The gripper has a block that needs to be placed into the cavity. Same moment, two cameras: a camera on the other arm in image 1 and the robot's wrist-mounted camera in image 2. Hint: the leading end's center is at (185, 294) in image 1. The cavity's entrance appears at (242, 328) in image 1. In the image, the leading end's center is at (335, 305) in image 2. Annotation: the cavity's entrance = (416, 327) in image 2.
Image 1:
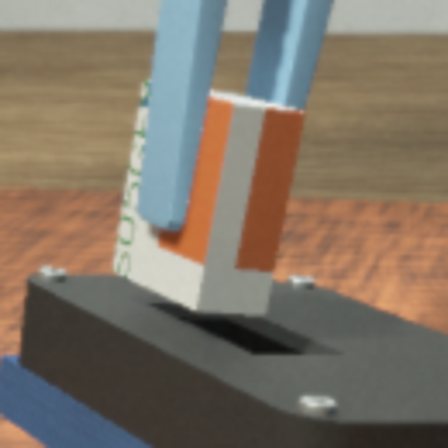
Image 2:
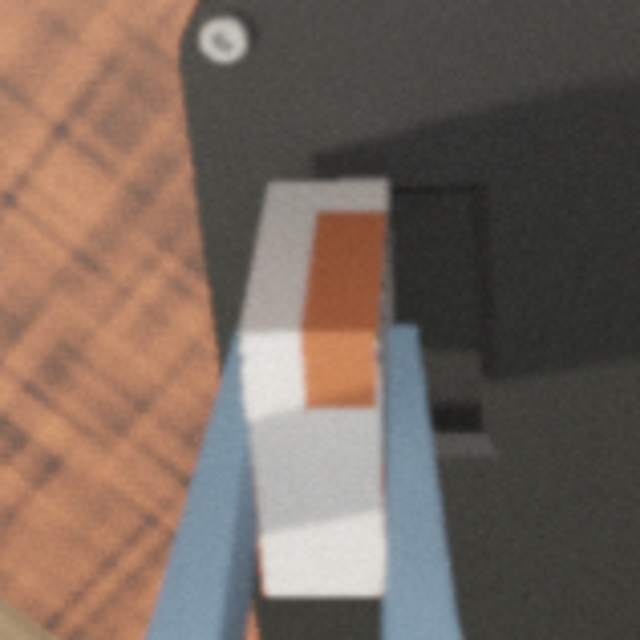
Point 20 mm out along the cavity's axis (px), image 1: (262, 204)
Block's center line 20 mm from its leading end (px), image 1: (208, 170)
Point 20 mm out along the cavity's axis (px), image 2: (404, 427)
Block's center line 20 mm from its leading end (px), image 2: (324, 405)
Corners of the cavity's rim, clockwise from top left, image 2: (345, 204), (470, 201), (482, 442), (367, 444)
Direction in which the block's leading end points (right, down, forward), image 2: [0.02, -0.51, 0.86]
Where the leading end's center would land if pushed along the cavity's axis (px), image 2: (339, 286)
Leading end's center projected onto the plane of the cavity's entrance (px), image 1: (182, 319)
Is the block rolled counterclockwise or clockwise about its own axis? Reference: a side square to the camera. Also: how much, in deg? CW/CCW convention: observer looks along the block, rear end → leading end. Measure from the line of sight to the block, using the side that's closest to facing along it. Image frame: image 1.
Counterclockwise, 29 deg
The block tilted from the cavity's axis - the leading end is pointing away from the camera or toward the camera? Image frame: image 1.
Toward
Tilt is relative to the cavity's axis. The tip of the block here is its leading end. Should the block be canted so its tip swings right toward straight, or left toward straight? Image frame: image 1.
Right
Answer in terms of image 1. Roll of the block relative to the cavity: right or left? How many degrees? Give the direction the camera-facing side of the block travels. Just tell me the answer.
Left, 2 deg
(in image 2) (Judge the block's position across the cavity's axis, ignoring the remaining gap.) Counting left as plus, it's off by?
9 mm
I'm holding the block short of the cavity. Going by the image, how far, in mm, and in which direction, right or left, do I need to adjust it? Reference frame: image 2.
9 mm, right
